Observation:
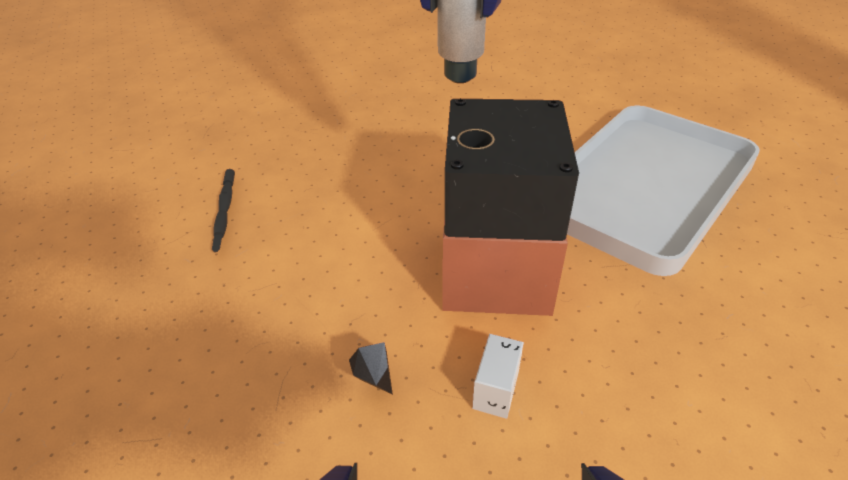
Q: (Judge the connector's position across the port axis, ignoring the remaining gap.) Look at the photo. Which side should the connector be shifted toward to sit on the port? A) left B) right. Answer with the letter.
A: B
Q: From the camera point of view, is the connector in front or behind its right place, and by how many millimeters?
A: Behind, 17.6 mm
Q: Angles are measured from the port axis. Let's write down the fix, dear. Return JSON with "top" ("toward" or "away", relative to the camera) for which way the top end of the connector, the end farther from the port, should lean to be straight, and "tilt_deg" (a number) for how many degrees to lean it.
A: {"top": "away", "tilt_deg": 5}
